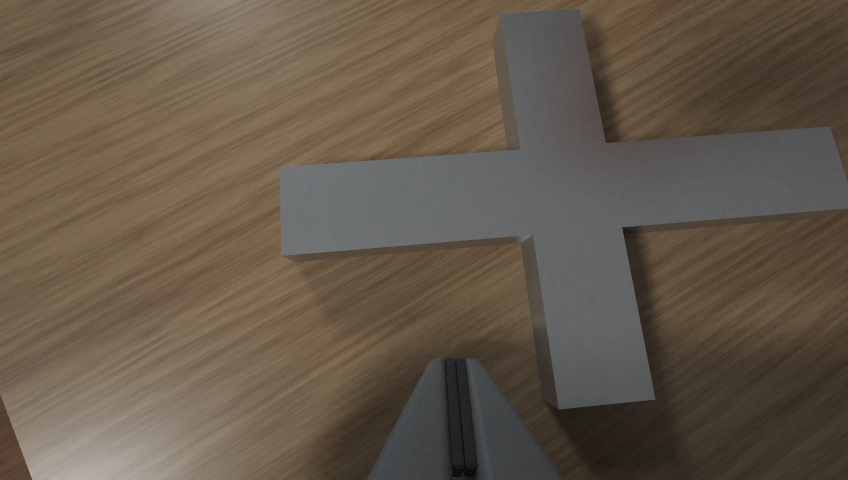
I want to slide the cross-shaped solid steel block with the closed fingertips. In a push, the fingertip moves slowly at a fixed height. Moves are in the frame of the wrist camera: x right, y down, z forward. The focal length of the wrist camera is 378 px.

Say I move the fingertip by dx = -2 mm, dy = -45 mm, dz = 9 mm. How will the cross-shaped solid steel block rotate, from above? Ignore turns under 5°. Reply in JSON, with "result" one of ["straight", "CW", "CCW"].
{"result": "CW"}

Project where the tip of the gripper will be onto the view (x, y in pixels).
(444, 183)

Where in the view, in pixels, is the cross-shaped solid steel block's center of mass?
(561, 194)
